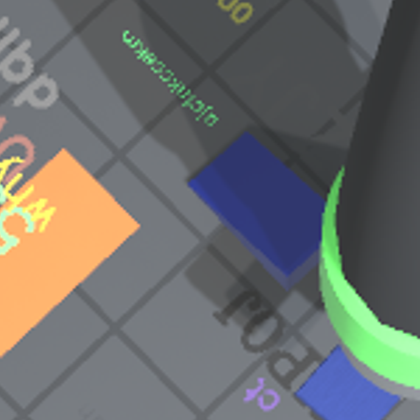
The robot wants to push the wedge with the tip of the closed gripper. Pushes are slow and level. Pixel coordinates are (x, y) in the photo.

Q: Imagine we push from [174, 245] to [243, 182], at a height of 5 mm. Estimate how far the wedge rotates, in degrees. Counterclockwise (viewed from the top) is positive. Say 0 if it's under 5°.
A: -49
